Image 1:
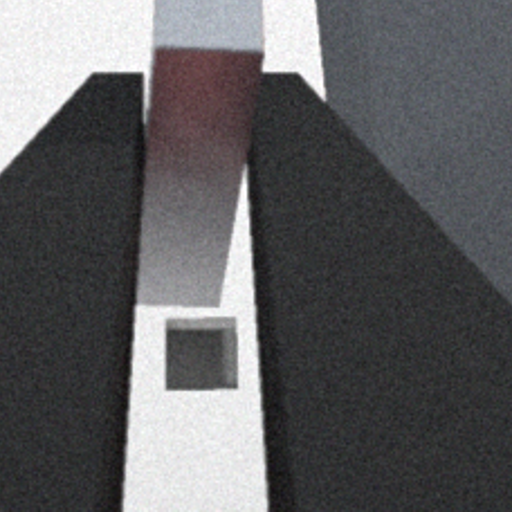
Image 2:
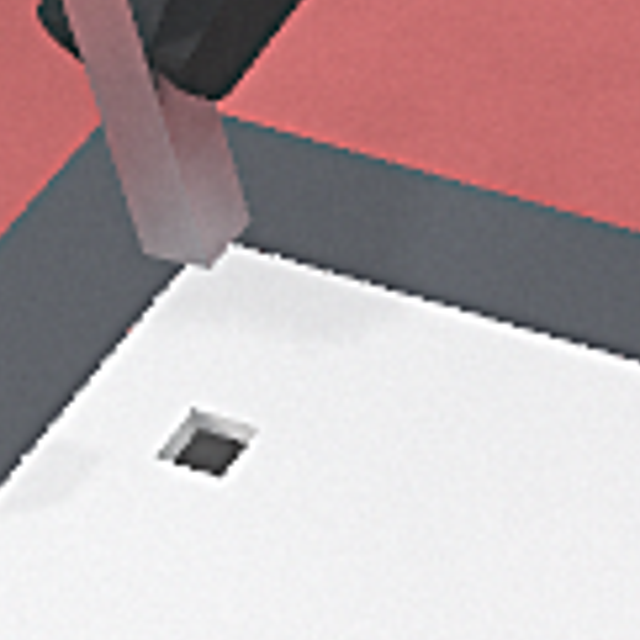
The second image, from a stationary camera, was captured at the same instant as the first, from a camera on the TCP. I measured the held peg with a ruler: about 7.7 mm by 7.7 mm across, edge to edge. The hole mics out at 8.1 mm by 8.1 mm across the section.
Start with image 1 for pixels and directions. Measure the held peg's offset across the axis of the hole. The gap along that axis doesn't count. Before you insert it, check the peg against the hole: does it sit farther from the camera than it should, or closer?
Closer

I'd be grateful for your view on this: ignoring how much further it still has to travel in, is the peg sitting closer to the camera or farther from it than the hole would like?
closer

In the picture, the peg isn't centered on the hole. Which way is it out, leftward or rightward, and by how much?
Leftward, 2.4 mm

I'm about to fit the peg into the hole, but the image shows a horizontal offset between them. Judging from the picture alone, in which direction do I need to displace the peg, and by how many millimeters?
Right, 2.4 mm.

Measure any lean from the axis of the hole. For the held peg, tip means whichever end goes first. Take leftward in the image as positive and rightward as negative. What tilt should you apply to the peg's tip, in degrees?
-4°

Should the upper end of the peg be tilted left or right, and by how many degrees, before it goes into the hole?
Left, 4 degrees
